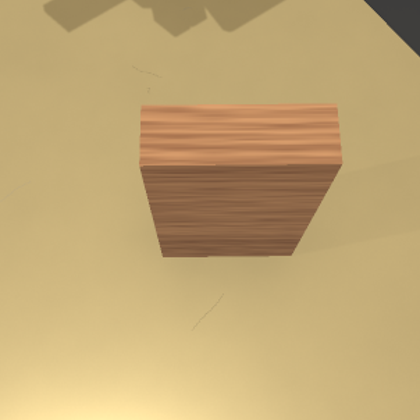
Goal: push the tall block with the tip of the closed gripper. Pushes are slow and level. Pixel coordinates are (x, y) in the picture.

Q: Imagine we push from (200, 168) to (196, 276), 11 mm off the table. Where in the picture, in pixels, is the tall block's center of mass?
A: (231, 196)

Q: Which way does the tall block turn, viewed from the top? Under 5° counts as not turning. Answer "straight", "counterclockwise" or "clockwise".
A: counterclockwise
